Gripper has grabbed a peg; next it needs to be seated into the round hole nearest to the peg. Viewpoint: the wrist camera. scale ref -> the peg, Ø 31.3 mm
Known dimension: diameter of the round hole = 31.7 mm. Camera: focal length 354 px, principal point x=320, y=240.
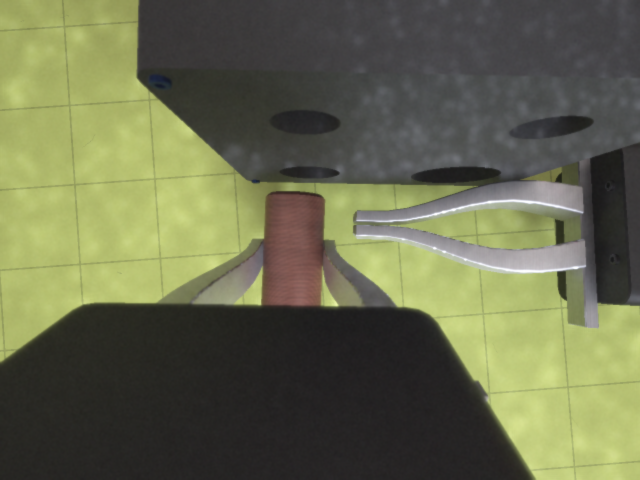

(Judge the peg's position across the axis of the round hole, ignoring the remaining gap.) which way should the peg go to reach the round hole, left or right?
right
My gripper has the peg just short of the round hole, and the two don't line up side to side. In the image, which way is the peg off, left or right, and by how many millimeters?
Left, 7 mm
